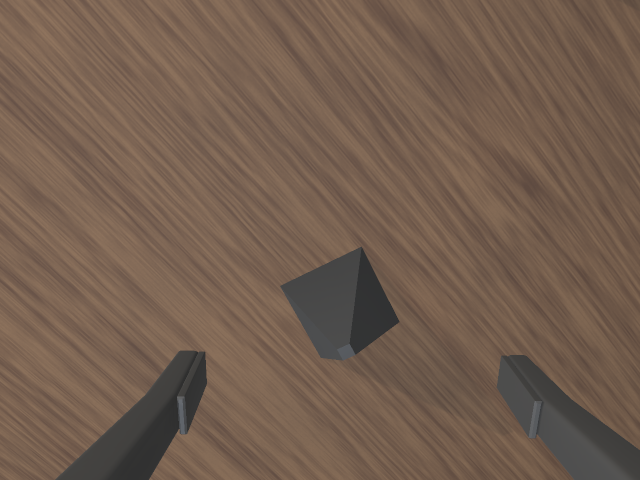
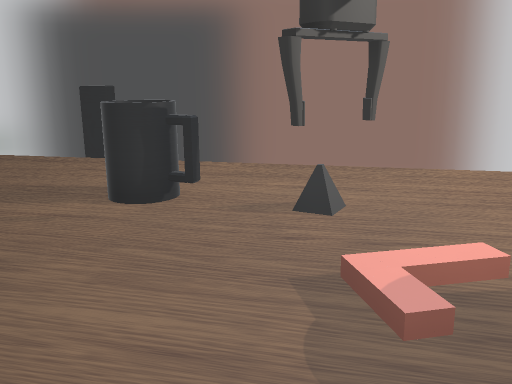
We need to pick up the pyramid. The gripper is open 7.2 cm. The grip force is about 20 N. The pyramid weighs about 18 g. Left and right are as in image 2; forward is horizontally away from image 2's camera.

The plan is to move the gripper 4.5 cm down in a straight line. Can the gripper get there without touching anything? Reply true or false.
true
